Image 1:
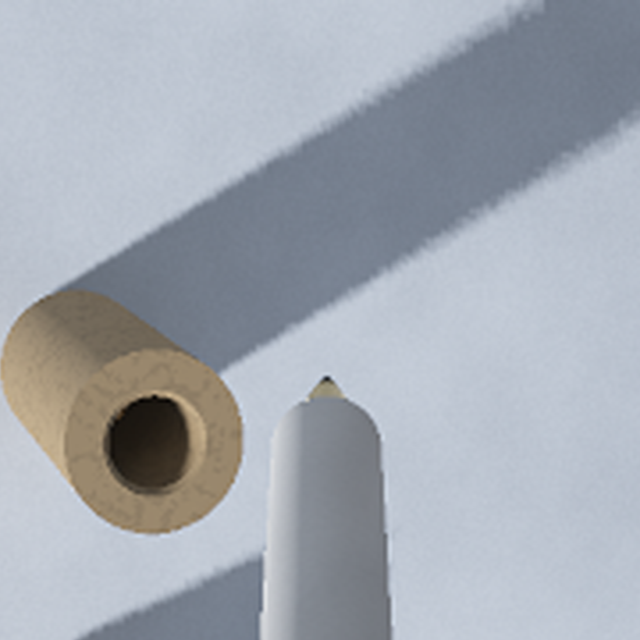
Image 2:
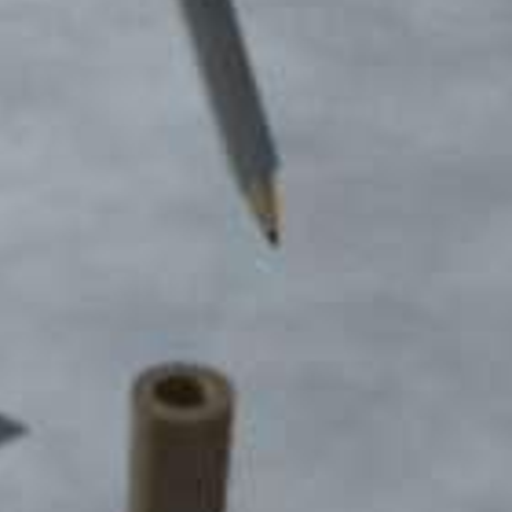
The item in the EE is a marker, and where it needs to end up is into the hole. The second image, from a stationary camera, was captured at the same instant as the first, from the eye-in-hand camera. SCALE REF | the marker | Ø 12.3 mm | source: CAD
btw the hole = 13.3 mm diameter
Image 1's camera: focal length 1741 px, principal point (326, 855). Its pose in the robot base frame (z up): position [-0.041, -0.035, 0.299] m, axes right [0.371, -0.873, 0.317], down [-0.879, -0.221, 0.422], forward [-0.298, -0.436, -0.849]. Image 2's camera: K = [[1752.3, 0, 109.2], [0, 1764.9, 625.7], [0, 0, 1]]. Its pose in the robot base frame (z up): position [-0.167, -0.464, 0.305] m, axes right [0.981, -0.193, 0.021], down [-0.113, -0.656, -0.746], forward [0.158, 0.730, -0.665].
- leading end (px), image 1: (326, 380)
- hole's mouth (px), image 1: (155, 444)
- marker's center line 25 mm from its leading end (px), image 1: (326, 472)
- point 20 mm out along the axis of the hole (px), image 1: (190, 477)
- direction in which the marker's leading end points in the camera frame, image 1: [0.00, -0.62, 0.79]
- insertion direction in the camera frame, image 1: [-0.32, -0.42, 0.85]
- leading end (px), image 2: (276, 247)
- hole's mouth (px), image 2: (183, 391)
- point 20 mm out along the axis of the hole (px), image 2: (187, 321)
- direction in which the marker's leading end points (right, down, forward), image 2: [0.32, 0.79, 0.52]
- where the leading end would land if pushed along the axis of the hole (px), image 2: (262, 394)
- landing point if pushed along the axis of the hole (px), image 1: (233, 324)
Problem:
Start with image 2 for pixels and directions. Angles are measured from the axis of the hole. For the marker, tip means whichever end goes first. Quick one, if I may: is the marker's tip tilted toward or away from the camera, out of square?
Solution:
Toward
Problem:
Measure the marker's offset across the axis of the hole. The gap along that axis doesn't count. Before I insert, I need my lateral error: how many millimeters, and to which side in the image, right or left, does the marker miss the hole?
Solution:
19.8 mm, right
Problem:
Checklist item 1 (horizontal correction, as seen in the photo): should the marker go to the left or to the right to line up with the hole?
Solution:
Left
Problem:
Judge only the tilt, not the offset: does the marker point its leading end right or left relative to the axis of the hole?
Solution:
right
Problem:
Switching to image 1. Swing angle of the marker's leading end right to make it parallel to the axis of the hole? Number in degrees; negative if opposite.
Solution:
-18
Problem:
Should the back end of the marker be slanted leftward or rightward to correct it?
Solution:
It should be slanted rightward.
